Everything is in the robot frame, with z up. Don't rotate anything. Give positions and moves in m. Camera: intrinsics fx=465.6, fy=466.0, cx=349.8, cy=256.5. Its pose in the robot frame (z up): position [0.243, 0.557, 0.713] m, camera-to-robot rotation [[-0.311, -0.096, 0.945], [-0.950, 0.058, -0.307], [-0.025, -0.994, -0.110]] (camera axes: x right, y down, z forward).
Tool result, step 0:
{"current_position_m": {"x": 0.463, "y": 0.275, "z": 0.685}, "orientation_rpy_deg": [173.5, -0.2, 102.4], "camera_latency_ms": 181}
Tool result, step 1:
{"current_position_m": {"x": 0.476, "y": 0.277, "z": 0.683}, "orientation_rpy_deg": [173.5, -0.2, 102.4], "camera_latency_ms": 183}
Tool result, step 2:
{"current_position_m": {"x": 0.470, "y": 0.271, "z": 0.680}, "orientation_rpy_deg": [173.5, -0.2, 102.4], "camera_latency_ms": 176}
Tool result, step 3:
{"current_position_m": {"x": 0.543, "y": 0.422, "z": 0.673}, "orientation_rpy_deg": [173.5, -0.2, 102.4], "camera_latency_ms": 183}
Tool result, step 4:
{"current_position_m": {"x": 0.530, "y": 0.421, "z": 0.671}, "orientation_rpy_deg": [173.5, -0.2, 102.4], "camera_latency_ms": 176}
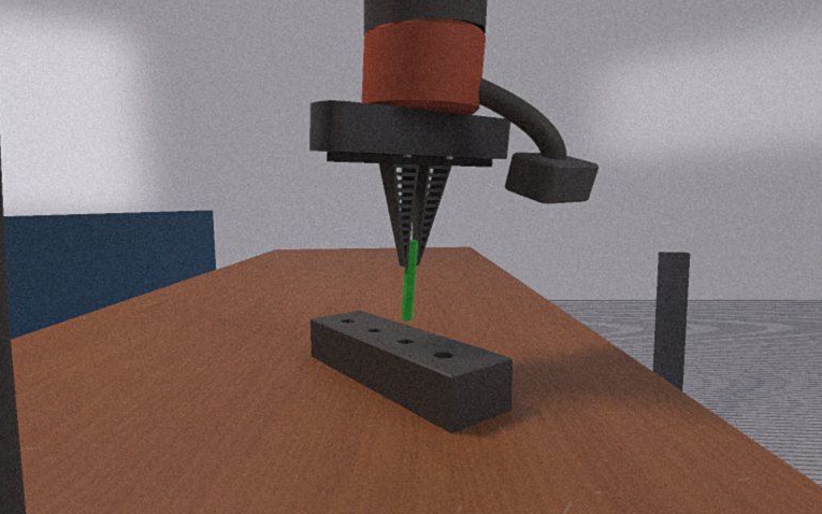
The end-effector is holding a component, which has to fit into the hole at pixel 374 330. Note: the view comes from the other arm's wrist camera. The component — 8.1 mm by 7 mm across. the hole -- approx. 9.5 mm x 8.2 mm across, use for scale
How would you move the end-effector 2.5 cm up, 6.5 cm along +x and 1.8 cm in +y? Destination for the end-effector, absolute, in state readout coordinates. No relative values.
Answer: {"x": 0.595, "y": 0.439, "z": 0.696}
